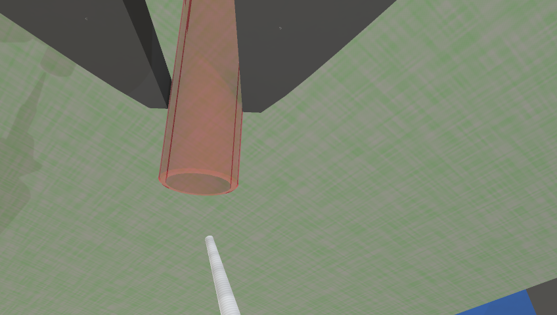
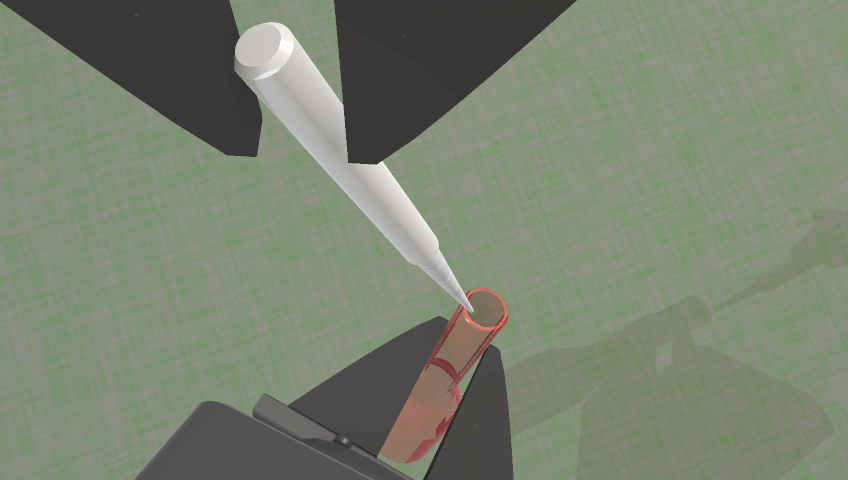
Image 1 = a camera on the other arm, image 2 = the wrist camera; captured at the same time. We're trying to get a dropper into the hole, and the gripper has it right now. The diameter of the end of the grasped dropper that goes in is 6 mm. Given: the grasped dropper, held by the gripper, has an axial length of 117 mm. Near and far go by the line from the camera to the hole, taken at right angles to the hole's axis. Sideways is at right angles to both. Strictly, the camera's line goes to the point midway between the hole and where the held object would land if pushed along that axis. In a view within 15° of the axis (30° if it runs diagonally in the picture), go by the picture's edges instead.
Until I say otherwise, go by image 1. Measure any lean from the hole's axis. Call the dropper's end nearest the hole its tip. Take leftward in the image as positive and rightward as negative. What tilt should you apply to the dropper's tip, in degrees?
-16°
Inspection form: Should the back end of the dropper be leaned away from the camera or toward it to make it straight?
The back end should be leaned 28° away from the camera.
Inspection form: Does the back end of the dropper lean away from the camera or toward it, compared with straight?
The back end leans 28° toward the camera.
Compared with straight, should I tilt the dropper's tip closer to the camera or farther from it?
Closer to the camera.
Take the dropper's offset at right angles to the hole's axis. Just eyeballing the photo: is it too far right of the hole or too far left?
It's too far right.
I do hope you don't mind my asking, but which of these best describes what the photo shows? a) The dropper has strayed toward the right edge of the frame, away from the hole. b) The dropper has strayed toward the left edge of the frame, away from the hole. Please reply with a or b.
a
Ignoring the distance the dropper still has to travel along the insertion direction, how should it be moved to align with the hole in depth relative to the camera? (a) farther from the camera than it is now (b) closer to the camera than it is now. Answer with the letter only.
a
